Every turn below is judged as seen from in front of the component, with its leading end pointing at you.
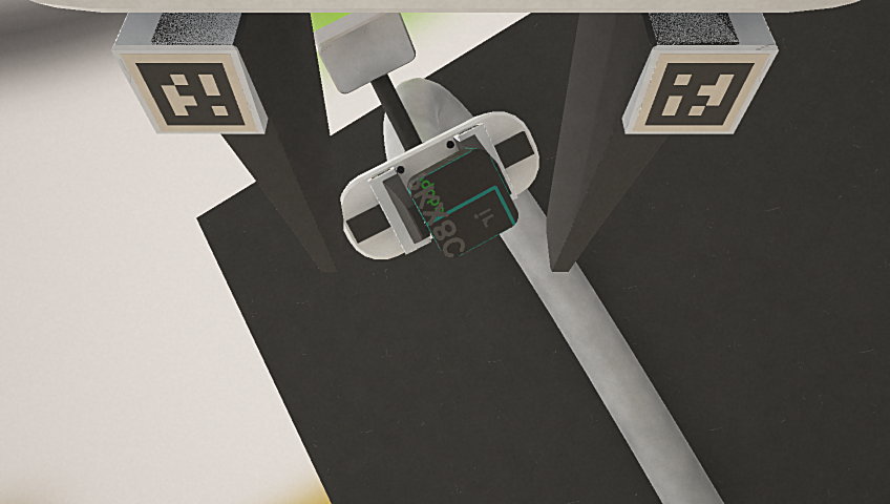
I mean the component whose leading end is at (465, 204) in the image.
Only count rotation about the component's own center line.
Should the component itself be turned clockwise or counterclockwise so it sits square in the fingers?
clockwise
